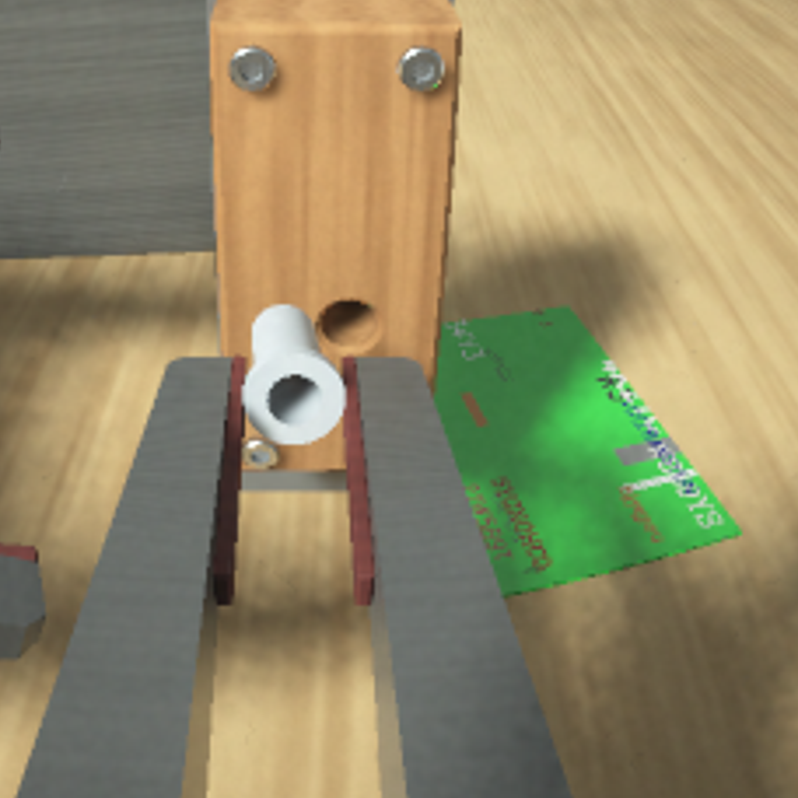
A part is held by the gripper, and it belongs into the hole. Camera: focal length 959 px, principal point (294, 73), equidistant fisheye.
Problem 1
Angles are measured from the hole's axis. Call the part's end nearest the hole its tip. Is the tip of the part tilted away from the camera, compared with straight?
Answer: Yes
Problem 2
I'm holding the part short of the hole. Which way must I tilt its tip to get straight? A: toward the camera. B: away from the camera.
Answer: A
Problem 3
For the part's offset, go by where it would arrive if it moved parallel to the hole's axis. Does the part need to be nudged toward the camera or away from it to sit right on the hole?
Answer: Away from it
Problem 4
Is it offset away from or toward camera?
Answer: Toward
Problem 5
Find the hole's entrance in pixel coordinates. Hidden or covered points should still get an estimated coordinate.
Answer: (349, 327)
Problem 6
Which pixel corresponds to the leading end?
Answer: (283, 334)
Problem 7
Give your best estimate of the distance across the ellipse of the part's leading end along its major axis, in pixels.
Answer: 63 px
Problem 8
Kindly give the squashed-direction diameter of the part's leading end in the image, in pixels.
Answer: 58 px
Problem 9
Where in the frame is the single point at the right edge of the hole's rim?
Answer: (378, 325)
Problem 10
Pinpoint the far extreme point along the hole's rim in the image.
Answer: (350, 350)
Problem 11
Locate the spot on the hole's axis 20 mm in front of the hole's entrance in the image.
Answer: (357, 413)
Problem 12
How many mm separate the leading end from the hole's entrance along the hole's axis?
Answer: 18 mm
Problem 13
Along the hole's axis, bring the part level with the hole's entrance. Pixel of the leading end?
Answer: (284, 263)
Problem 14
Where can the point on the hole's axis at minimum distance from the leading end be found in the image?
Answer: (356, 402)
